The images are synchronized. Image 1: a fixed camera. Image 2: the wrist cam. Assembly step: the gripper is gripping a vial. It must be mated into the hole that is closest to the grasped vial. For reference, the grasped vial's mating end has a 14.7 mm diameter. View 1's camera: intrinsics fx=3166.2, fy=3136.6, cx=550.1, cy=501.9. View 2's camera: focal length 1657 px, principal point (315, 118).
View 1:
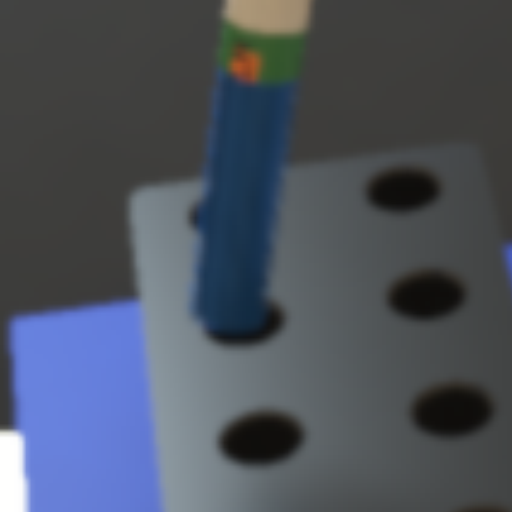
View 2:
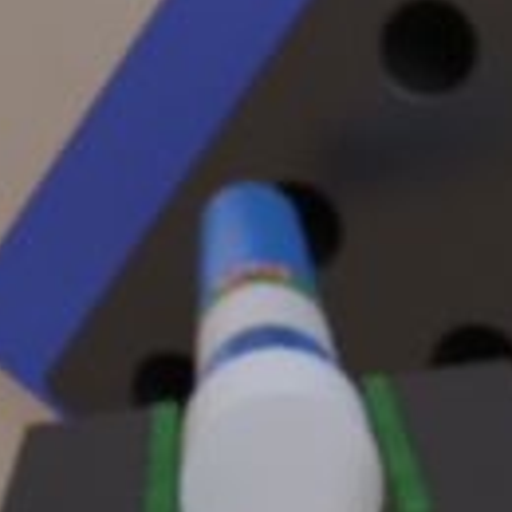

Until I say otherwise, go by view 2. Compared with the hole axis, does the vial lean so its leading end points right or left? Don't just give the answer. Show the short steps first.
Leading end at (249, 230)
50 mm back along its center line: (260, 322)
If it were straight, that would be at (124, 322)
The difference has a component of 129.4 px right
At about 7.97 px/mm, that's 129.4 / 7.97 = 16.2 mm
Its back end leans asin(16.2 / 50) = 19° that way, so its leading end points left
So: left
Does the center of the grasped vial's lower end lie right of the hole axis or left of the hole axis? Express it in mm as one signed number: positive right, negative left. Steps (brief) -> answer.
Leading end at (249, 230), hole at (293, 230)
Gap along the axis ≈ 26.3 mm
Pushed straight in, it lands at (297, 195)
Its miss has a component of 3.7 px right
Scale that way ≈ 5.89 px/mm
Offset = 3.7 / 5.89 = 0.6 mm
So: 0.6
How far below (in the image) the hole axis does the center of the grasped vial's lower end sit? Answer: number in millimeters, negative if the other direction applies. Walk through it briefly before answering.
Leading end at (249, 230), hole at (293, 230)
Gap along the axis ≈ 26.3 mm
Pushed straight in, it lands at (297, 195)
Its miss has a component of 36.0 px up in the image
Scale that way ≈ 5.97 px/mm
Offset = 36.0 / 5.97 = 6.0 mm
So: -6.0
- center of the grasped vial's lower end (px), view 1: (226, 318)
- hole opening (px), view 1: (261, 437)
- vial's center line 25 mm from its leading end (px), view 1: (242, 199)
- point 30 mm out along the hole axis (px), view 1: (242, 318)
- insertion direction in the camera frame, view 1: [0.06, 0.74, 0.67]
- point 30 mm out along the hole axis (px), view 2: (238, 275)
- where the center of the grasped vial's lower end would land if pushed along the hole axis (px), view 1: (243, 423)
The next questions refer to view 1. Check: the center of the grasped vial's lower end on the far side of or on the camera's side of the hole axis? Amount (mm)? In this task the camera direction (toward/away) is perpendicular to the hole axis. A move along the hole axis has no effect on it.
5.3 mm to the far side
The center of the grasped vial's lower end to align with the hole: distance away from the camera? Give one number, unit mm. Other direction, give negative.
-5.3
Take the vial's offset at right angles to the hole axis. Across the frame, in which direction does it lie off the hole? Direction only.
left
